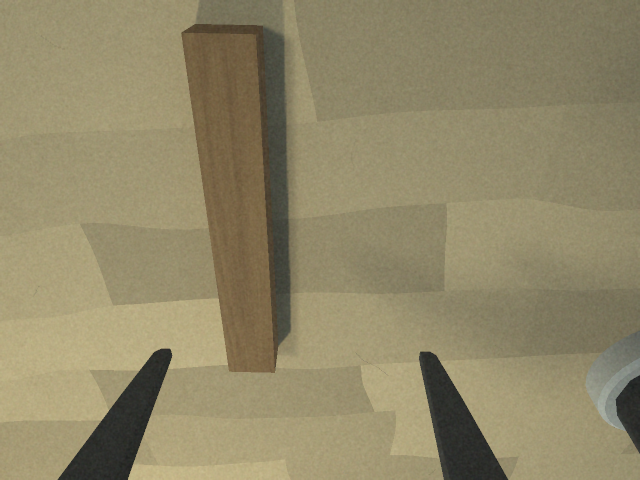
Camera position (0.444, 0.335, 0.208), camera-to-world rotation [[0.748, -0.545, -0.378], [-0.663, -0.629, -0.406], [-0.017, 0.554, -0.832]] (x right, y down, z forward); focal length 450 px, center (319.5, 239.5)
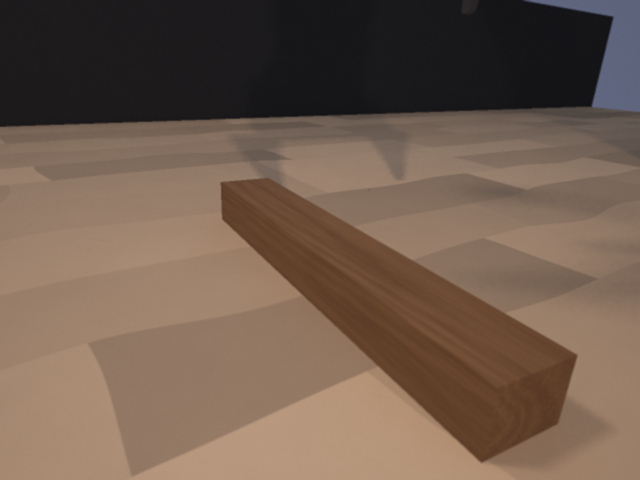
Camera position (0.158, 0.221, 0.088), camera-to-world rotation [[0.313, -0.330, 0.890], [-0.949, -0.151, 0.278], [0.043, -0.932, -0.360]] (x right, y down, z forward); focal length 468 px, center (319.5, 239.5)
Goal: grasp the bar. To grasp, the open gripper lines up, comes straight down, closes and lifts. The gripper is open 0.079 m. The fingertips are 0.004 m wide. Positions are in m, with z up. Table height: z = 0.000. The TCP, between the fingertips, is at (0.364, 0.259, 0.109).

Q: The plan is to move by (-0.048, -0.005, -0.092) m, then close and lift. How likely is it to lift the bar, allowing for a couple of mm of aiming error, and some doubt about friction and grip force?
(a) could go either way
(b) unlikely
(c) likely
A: c

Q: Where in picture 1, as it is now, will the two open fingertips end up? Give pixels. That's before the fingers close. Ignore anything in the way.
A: (172, 267) and (320, 268)

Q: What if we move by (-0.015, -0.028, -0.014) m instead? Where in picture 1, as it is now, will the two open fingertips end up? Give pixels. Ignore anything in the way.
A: (215, 380) and (421, 382)

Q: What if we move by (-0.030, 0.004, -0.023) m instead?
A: (132, 337) and (337, 339)

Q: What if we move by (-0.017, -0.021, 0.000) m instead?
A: (188, 405) and (413, 408)
